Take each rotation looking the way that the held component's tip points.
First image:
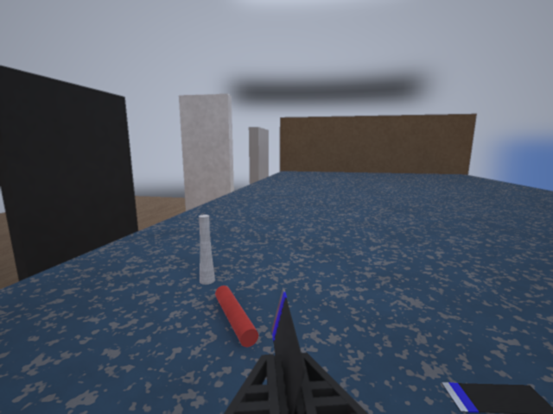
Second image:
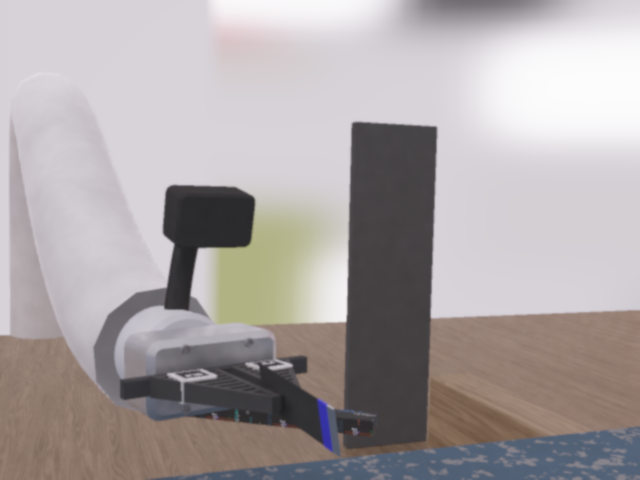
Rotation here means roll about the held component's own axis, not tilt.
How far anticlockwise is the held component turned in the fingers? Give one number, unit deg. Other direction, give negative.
-15
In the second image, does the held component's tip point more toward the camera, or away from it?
Toward
